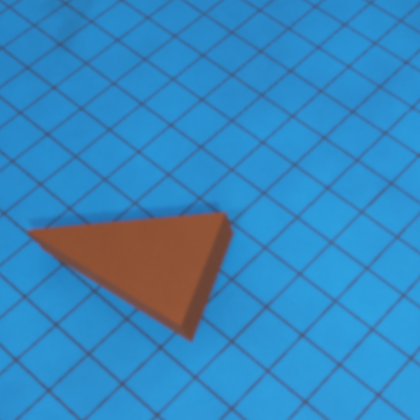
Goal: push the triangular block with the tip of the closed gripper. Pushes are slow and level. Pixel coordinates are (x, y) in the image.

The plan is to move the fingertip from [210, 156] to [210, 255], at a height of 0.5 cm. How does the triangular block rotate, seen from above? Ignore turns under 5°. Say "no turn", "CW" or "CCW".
CW
